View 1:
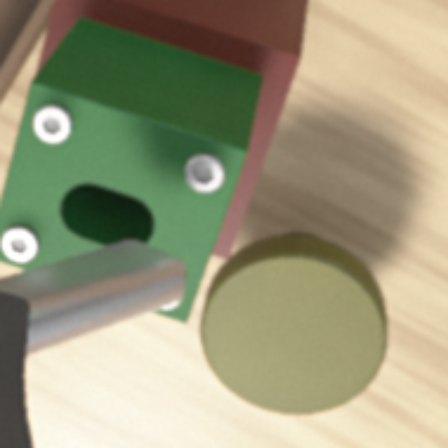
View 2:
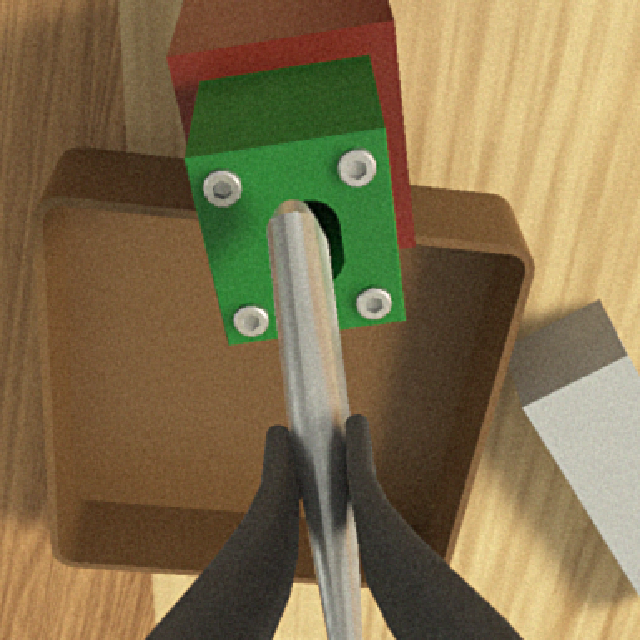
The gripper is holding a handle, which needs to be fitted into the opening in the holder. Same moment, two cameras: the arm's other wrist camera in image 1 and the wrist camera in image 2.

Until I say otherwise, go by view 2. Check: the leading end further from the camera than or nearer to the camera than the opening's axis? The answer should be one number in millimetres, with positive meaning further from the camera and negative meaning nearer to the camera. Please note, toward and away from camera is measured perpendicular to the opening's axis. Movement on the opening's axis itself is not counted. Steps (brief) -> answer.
View 2: leading end at (295, 214), opening at (313, 244)
View 1: leading end at (166, 267), opening at (106, 217)
Let g be the gap along the axis, d the offset away from view 2's camera, and s the offset to the right in view 2
s ≈ -2.9 mm
In view 2 it looks -4.7 mm out along the axis: 0.44 g + 0.9 d + 0.02 s = -4.7
In view 1 it looks 11.6 mm across the axis (right is positive): -1.0 d - 0.02 s = 11.6
Solving: g = 13.1 mm, d = -11.5 mm
Answer: -11.5
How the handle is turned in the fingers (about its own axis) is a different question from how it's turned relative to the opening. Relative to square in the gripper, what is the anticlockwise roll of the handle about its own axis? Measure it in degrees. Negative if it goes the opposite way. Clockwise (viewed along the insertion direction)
10
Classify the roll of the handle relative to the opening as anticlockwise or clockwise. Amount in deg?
10° anticlockwise
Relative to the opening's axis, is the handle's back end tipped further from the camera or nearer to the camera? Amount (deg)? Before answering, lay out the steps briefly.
If it were straight, the handle would be seen about 24° from end-on
It's seen about 57° from end-on
Its back end leans 57 - 24 = 33° further from the camera, so its leading end points nearer to the camera
Answer: 33° further
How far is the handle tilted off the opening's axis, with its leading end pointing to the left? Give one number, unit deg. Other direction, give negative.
4
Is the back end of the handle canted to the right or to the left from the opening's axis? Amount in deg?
4° right
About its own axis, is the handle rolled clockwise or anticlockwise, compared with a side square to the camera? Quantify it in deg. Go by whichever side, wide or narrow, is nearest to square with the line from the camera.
13° anticlockwise
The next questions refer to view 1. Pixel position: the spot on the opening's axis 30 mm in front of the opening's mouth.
(70, 300)
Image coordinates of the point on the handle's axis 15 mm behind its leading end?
(102, 287)
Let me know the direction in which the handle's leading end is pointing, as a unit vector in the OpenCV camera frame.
[0.69, -0.17, 0.71]
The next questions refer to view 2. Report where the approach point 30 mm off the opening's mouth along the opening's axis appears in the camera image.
(317, 331)
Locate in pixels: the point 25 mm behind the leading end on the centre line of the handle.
(311, 356)
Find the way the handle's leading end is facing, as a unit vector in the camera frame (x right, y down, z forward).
[-0.11, -0.94, 0.31]
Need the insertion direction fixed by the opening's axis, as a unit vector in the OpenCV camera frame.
[-0.03, -0.63, 0.78]
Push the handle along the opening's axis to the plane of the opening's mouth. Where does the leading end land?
(294, 181)
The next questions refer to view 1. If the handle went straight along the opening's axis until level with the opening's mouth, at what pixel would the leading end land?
(176, 232)
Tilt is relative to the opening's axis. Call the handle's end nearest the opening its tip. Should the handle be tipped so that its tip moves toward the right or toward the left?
Its tip should move toward the left.
